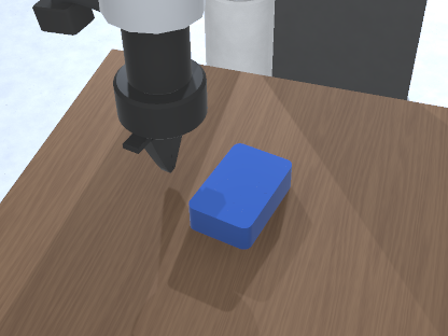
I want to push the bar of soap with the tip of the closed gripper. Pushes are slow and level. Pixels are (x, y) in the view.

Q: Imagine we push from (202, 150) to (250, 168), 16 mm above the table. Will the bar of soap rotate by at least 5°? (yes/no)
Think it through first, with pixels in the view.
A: In the view, it goes mostly right.
The center of mass is at (241, 194).
The push's line passes above the center of mass.
Pushing right, above the center of mass, turns it clockwise.
Answer: yes
